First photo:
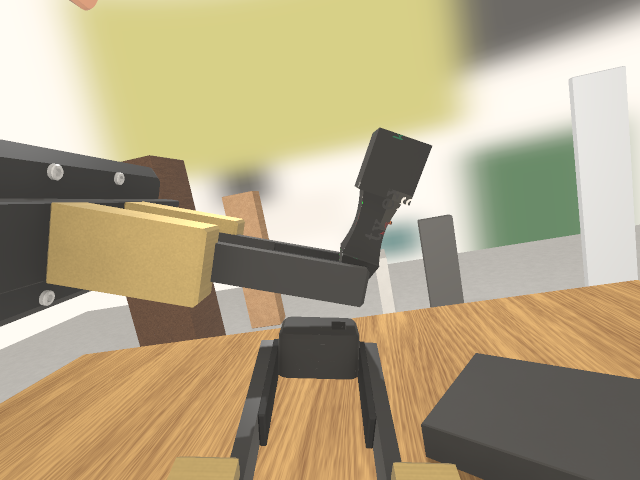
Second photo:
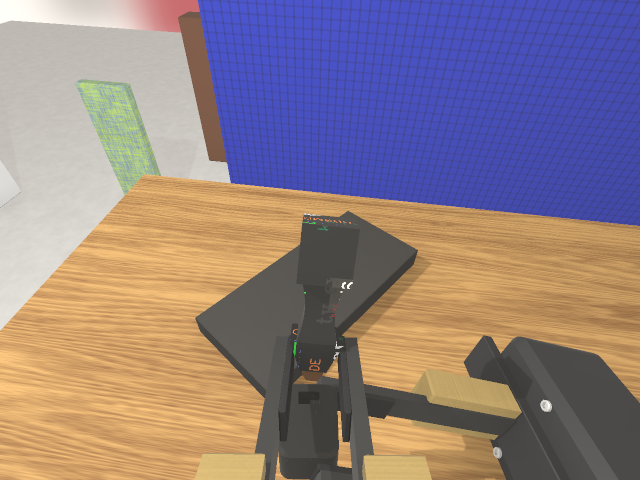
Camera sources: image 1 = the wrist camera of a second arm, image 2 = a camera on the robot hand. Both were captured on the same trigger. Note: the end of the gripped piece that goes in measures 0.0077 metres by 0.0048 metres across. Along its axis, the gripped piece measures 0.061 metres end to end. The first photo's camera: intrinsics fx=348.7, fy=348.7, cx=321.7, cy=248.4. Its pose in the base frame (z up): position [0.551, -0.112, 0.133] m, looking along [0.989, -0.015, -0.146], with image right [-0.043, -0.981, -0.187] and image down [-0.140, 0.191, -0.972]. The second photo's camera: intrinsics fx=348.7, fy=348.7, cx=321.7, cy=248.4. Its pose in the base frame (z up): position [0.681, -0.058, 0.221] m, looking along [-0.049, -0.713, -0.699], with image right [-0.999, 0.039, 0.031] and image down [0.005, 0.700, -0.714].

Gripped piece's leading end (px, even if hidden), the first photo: (342, 299)
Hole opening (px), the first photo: (338, 325)
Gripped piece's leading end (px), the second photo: (311, 378)
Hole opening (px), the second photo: (308, 397)
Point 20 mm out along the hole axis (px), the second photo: (308, 363)
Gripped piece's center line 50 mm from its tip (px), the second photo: (326, 253)
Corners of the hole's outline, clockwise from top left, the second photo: (298, 391), (319, 391), (319, 404), (297, 404)
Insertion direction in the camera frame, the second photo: [-0.02, 0.85, 0.53]
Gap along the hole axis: 10 mm
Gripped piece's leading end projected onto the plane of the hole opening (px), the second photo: (311, 395)
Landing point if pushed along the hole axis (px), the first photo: (341, 326)
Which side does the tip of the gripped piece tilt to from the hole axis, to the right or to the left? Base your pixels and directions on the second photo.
Left
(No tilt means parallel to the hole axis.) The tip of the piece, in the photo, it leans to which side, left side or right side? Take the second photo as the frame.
left
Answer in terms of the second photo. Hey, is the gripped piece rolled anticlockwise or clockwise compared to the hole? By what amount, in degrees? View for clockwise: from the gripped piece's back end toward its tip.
0°
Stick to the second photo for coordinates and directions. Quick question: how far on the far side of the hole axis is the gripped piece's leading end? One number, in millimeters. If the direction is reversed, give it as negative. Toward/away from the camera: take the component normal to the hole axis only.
1
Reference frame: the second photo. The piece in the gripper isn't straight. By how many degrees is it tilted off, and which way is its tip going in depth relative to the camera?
17°, tip toward the camera
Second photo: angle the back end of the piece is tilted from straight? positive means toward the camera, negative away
-17°
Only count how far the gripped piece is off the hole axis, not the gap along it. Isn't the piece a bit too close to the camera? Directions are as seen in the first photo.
Yes
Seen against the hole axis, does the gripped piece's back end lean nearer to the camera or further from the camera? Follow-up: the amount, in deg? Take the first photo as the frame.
Nearer, 4°
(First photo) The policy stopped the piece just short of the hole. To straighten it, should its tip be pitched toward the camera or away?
Its tip should be pitched toward the camera.
